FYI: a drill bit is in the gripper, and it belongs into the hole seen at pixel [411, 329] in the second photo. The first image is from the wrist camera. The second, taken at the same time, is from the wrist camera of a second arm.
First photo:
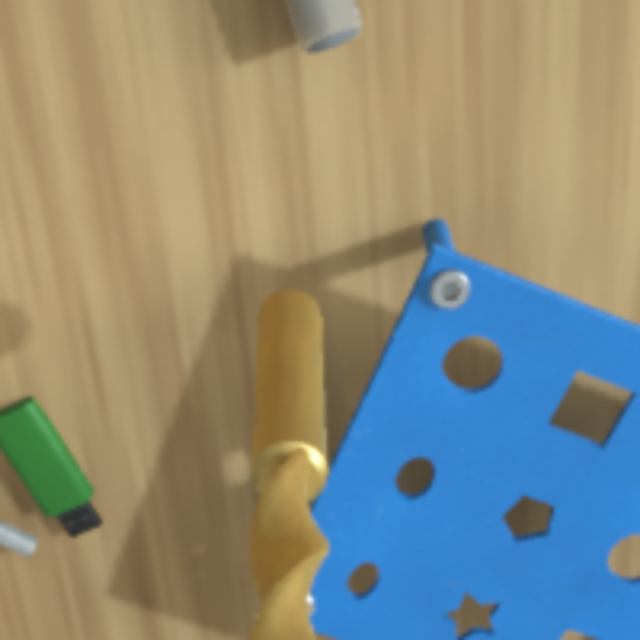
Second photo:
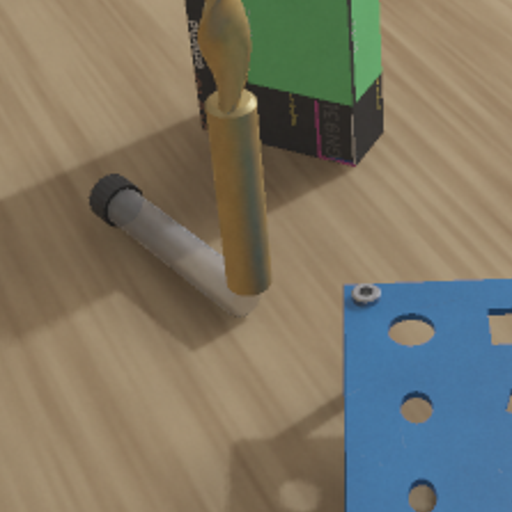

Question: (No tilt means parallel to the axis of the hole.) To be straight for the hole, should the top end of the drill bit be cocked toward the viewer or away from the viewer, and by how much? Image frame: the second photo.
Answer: Away from the viewer, 3°
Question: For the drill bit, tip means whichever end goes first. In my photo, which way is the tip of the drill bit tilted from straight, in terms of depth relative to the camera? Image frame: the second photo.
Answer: Away from the camera
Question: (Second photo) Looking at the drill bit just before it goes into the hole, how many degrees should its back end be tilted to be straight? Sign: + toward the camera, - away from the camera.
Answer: -3°
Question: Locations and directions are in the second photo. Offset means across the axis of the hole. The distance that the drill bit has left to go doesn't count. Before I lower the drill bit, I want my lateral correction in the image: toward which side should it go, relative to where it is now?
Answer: The right.
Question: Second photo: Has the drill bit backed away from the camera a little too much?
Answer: Yes
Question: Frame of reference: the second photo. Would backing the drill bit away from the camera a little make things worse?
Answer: Yes
